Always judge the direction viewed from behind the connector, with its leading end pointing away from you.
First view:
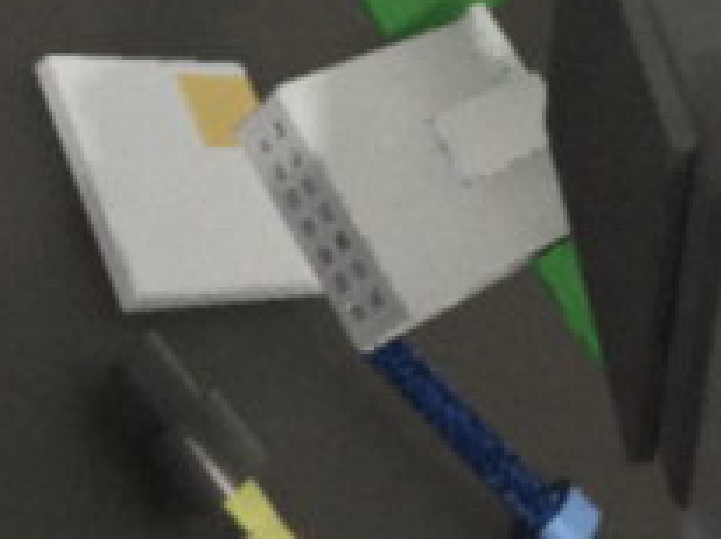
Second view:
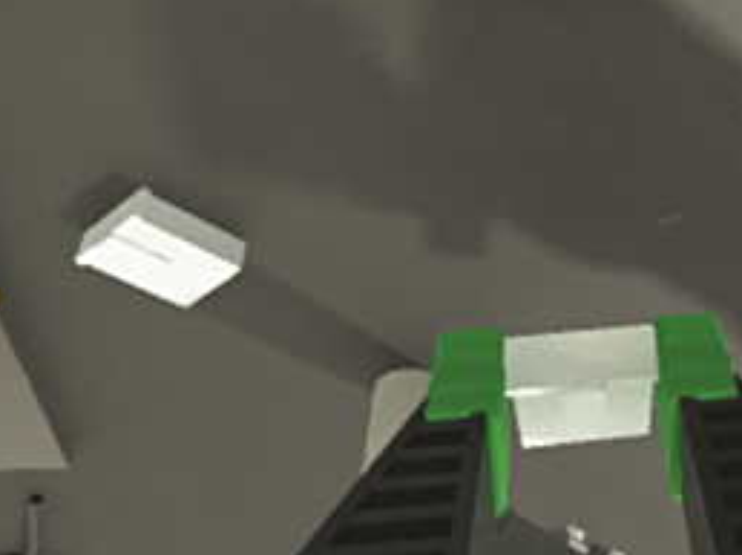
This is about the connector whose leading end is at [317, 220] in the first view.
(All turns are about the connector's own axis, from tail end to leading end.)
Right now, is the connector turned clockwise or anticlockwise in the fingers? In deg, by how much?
1° anticlockwise
